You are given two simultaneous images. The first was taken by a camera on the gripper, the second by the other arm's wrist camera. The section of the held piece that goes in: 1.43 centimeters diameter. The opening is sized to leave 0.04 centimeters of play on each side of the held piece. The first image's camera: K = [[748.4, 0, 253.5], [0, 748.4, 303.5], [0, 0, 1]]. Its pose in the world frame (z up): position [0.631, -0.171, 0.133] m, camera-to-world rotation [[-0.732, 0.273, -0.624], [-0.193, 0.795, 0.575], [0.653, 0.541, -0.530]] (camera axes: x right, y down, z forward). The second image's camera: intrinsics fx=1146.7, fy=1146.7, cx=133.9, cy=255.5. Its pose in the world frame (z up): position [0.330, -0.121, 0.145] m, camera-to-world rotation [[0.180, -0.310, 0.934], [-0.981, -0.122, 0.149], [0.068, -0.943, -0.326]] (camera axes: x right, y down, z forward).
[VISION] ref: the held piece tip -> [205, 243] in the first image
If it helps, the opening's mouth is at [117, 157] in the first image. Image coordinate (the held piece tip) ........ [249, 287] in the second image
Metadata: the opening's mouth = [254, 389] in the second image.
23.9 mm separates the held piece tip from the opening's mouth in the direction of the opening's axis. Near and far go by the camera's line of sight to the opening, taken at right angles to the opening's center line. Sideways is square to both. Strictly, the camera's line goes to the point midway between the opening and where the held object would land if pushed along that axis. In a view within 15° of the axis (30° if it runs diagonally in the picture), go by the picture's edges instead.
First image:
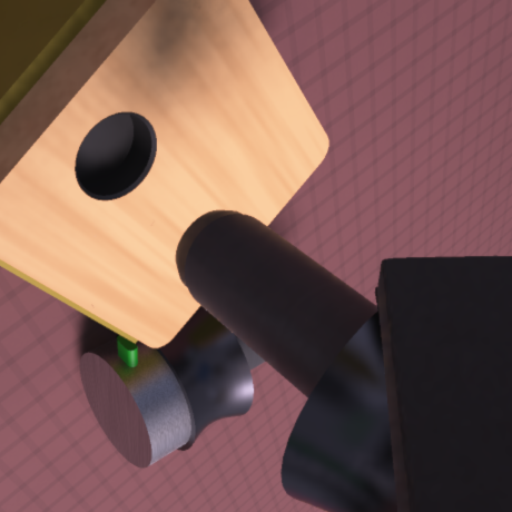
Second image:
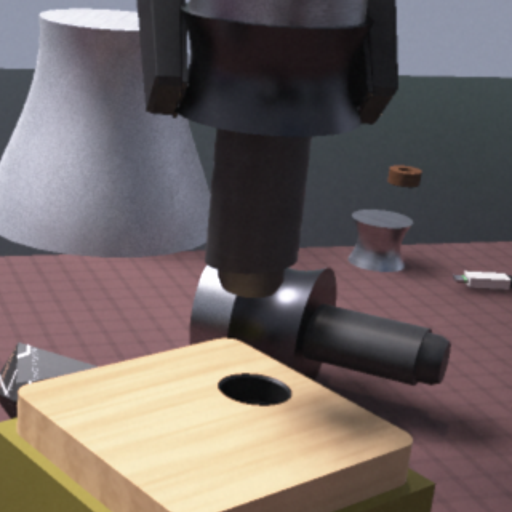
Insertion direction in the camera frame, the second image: [-0.07, 0.94, 0.33]
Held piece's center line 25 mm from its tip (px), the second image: [260, 174]
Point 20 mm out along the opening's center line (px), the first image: [188, 213]
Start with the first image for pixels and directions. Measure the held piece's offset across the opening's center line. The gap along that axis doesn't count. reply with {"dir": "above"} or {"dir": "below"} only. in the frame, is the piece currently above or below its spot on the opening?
{"dir": "below"}
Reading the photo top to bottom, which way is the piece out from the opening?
Toward the bottom
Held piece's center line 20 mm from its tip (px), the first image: [293, 313]
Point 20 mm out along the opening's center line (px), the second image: [264, 304]
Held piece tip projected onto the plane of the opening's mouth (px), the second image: [238, 388]
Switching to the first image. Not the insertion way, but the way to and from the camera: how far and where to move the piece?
3.1 mm closer to the camera
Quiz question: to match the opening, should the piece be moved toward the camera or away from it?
Toward it
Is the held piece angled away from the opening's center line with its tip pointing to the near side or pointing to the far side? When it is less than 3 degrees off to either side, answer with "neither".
neither
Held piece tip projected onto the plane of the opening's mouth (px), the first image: [120, 175]
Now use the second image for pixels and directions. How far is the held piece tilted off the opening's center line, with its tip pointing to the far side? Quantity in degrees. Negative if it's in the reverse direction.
0.8
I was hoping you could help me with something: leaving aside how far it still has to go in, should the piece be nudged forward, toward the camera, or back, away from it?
back
